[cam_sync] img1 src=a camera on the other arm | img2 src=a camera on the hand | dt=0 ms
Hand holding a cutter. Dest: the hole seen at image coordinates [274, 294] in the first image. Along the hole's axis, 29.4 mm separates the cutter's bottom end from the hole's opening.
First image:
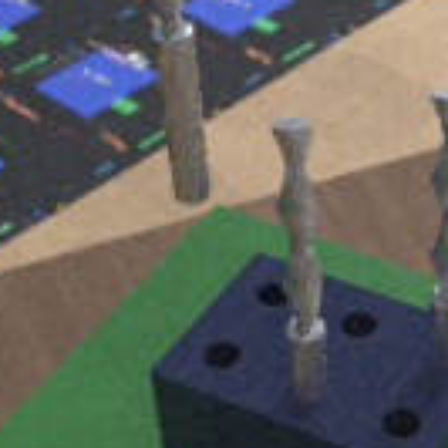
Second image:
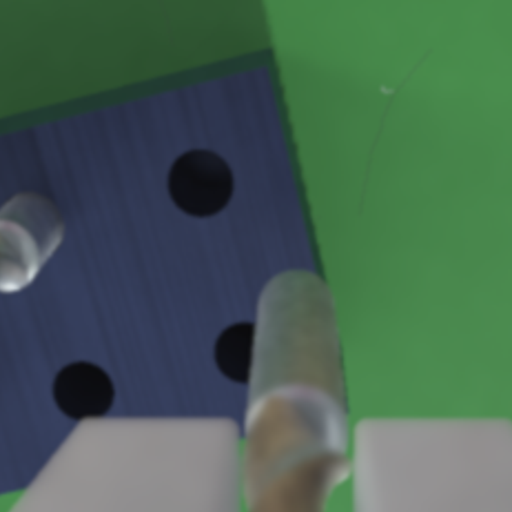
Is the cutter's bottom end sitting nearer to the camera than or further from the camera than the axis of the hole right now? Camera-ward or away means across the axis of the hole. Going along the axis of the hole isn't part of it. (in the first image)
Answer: nearer
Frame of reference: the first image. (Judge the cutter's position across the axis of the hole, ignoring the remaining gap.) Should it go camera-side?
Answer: No.
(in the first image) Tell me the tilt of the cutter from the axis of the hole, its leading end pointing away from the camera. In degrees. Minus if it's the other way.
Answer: 0
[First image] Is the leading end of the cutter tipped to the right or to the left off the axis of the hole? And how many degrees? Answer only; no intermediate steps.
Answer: 0°
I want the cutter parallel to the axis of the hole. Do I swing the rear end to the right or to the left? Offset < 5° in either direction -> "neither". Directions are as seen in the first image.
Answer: neither
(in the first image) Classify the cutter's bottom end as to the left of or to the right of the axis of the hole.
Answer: left
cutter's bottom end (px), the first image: [193, 196]
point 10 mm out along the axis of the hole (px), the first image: [270, 256]
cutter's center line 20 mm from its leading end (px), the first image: [181, 105]
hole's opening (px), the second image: [245, 353]
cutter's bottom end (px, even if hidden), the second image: [296, 306]
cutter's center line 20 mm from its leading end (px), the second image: [296, 369]
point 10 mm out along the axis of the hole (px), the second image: [242, 378]
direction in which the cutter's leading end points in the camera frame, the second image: [0.00, -0.42, 0.91]
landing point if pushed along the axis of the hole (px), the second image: [296, 241]
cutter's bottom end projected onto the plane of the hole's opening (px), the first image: [208, 313]
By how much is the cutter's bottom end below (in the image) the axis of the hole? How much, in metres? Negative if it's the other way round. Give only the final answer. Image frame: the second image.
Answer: -0.0125
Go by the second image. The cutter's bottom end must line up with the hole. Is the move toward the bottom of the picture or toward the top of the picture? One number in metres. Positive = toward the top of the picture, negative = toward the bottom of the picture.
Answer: -0.0125
